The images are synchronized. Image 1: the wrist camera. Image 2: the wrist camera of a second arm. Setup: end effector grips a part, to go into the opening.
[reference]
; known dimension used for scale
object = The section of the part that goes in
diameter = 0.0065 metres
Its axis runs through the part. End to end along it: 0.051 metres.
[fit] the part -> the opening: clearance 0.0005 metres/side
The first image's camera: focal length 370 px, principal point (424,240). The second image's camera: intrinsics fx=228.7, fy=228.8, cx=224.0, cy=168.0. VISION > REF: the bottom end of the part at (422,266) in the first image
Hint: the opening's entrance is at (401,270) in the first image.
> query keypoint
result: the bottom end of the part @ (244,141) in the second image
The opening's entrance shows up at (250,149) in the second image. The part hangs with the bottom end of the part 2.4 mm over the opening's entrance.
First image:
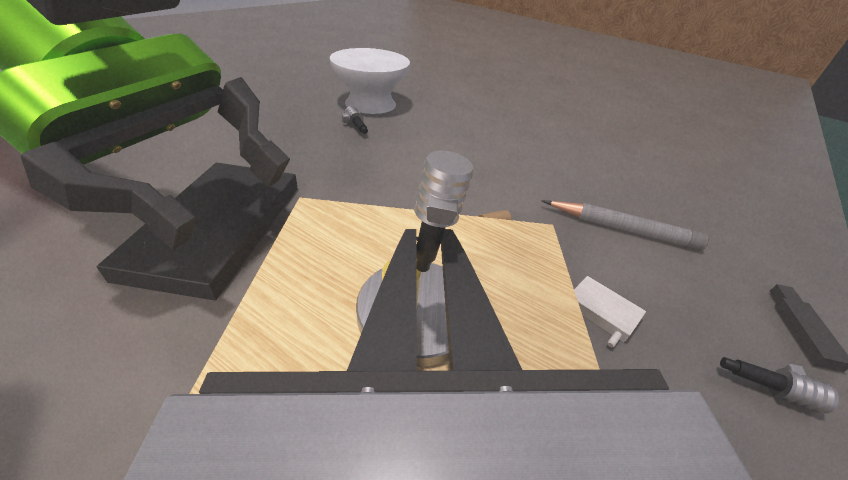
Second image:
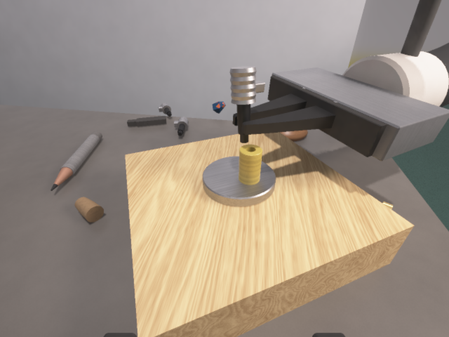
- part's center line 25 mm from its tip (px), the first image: (434,221)
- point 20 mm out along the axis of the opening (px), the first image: (404,235)
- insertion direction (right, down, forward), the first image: [-0.09, 0.75, 0.65]
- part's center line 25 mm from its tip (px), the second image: (243,108)
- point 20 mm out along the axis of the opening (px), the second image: (252,123)
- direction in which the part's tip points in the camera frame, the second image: [0.06, 0.88, 0.47]
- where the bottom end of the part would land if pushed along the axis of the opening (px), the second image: (244,144)
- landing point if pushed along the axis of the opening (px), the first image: (421,270)

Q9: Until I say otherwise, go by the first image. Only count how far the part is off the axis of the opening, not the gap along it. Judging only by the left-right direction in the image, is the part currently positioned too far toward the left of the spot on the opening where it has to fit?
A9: No

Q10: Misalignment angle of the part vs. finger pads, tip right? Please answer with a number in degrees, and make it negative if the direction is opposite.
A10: -10

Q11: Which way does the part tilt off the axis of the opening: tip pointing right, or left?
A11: left

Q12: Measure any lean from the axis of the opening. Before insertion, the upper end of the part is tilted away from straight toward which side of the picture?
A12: Right

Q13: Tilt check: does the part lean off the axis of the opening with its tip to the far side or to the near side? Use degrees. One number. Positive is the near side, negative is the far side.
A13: 0

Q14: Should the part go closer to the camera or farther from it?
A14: Closer

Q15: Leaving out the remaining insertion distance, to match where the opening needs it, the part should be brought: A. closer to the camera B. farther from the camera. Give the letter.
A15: A

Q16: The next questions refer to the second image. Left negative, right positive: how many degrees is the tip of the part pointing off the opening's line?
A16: 3°
